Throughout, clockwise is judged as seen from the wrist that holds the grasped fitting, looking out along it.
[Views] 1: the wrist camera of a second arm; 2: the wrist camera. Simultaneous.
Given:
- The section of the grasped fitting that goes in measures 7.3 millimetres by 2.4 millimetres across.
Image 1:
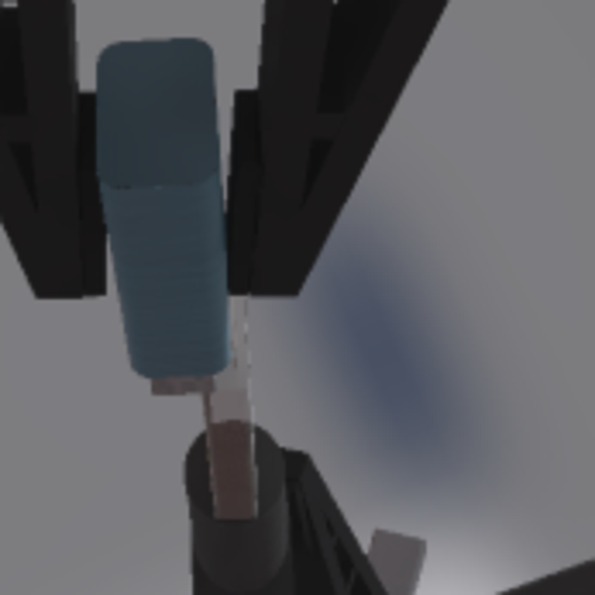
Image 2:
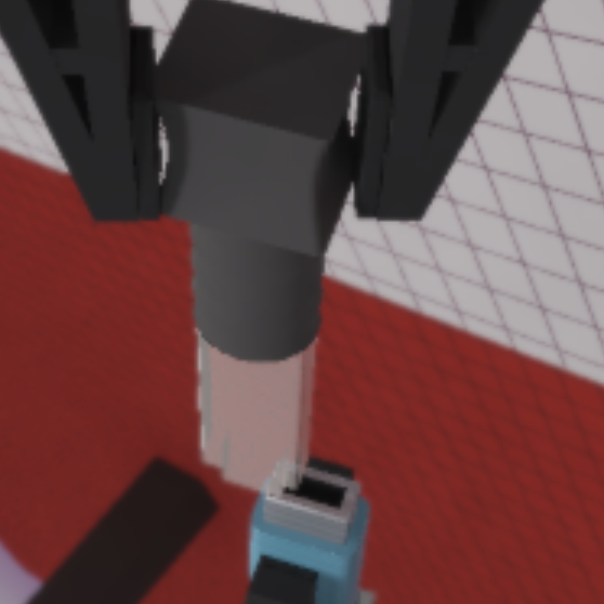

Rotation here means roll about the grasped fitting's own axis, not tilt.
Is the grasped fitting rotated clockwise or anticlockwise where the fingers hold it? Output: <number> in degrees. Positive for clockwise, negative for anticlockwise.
19.4
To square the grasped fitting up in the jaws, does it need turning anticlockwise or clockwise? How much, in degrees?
anticlockwise, 19.4 deg
